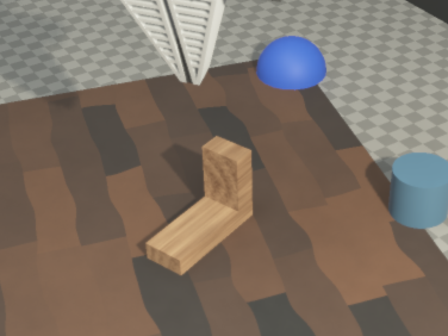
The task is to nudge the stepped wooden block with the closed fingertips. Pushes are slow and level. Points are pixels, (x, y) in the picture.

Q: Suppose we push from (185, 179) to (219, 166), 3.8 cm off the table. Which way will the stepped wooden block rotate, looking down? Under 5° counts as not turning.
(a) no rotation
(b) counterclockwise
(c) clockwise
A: c
